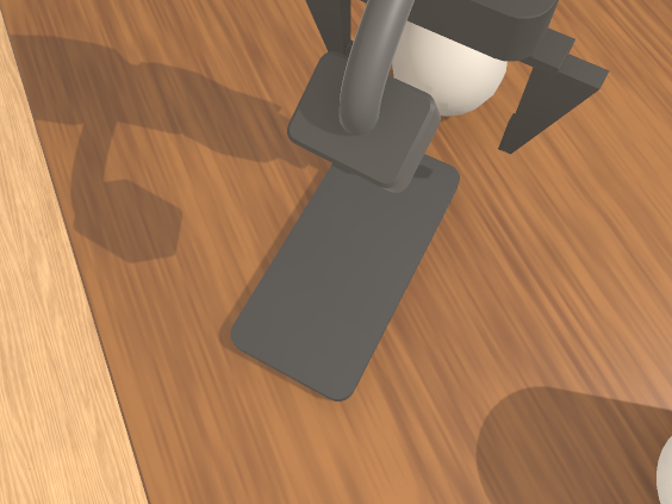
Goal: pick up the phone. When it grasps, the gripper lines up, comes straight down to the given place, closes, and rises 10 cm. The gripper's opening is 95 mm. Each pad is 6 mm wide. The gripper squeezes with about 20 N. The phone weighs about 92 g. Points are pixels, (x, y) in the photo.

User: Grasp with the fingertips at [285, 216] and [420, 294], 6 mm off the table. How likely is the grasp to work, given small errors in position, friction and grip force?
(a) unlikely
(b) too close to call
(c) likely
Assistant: c
